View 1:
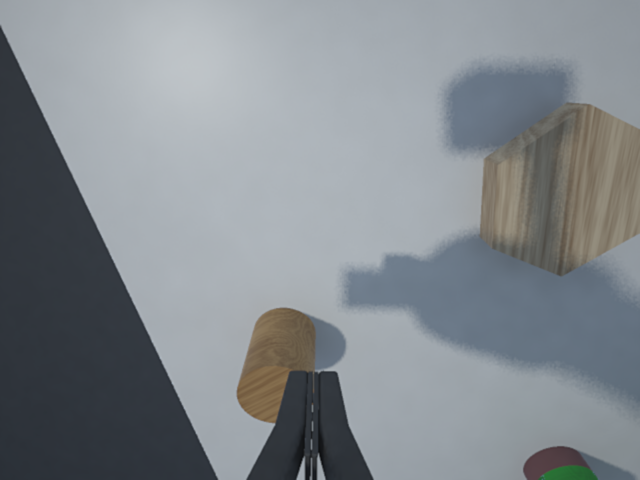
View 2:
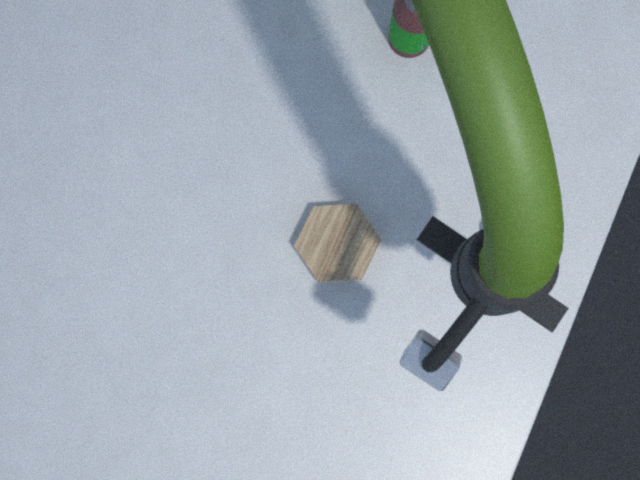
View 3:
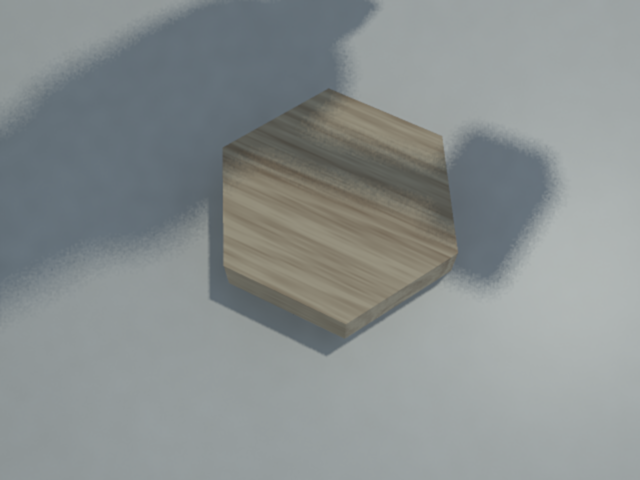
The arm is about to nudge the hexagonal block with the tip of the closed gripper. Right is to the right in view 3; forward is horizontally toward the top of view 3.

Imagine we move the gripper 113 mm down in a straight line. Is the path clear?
No.
